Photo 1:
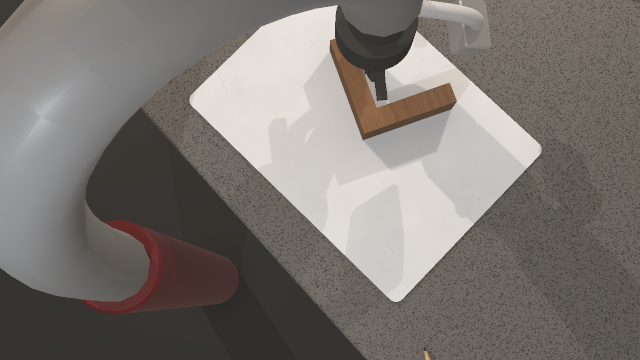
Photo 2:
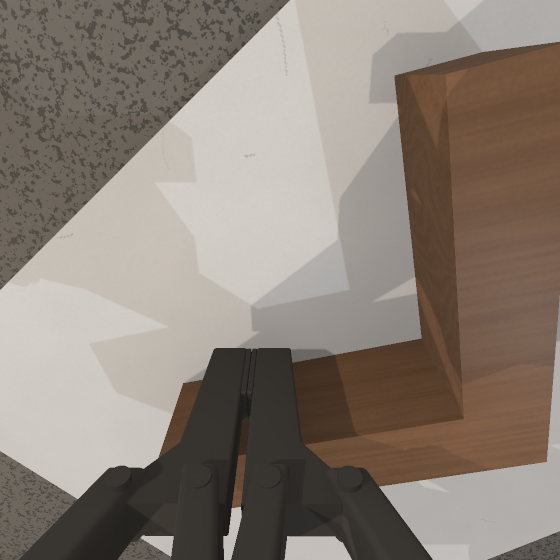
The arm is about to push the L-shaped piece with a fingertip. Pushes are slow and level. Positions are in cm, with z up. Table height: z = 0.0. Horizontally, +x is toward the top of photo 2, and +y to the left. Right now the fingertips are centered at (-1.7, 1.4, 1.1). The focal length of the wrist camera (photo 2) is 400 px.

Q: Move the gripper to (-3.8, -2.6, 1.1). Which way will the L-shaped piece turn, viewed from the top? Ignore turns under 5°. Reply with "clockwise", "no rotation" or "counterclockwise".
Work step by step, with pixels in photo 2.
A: The push goes from (252, 361) to (383, 415).
In photo 2, it goes mostly right.
The center of mass is at (389, 351). Projected to the push's height, it's at (385, 338).
The push's line passes below the center of mass.
Pushing right, below the center of mass, turns it counterclockwise.
Answer: counterclockwise

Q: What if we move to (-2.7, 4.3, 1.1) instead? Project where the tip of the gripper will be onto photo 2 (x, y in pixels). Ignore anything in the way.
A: (157, 386)

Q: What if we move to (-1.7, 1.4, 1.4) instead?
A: (252, 367)
